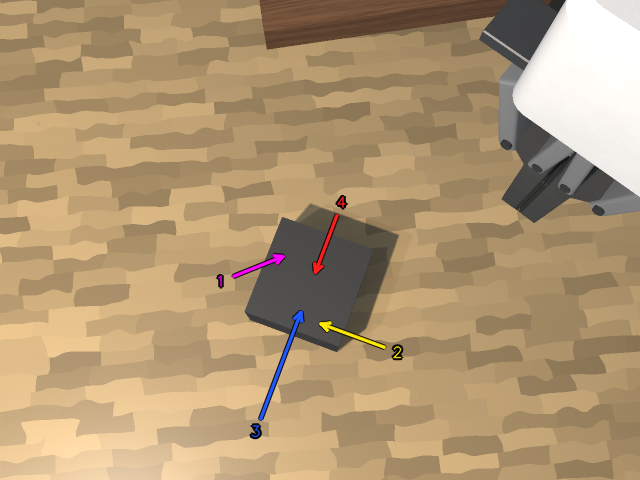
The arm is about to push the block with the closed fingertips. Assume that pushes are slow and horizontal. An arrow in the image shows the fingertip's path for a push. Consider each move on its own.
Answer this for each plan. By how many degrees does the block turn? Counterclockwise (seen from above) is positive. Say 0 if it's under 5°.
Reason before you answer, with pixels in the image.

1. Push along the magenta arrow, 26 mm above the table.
Center of mass: [310, 285]
Path: [233, 276] to [283, 256]
Looking along the push, its line passes 19 mm left of the center of mass.
Pushing on the left turns it clockwise.
Answer: -19

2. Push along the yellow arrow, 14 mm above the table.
Center of mass: [310, 285]
Path: [384, 347] to [321, 324]
Looking along the push, its line passes 18 mm left of the center of mass.
Pushing on the left turns it clockwise.
Answer: -25
